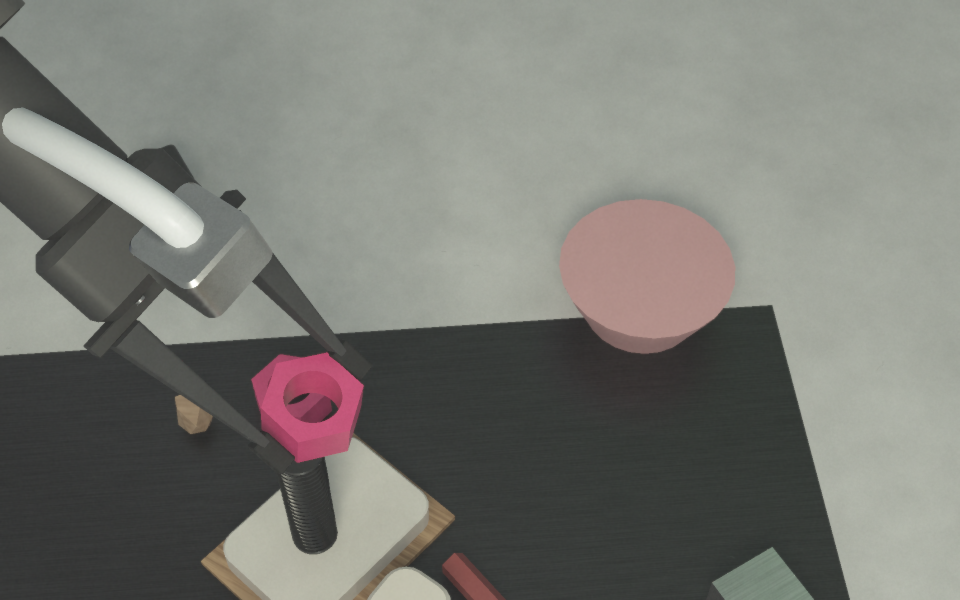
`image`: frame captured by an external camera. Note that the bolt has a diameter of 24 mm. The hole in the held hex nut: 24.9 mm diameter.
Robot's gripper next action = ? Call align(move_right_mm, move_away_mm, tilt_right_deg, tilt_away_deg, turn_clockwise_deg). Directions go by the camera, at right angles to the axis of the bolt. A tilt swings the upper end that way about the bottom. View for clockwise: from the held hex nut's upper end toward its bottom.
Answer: align(-8.9, 10.4, -6, 6, 0)

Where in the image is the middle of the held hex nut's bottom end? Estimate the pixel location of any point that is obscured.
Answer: (311, 418)

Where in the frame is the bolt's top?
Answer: (298, 452)

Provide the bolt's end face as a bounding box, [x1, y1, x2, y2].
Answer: [274, 432, 321, 473]

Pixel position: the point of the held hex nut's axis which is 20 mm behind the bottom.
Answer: (312, 397)

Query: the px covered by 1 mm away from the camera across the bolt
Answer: 1.9

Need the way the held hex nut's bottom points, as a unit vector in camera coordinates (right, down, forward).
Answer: [-0.13, 0.52, 0.84]

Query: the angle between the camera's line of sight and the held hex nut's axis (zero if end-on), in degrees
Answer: 26 degrees

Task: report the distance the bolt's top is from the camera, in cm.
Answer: 63.7 cm

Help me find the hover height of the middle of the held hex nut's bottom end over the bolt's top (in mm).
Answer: 44.0 mm

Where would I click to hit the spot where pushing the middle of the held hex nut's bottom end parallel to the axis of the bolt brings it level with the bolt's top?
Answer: (320, 468)

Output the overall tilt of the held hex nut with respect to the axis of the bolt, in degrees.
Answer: 9 degrees
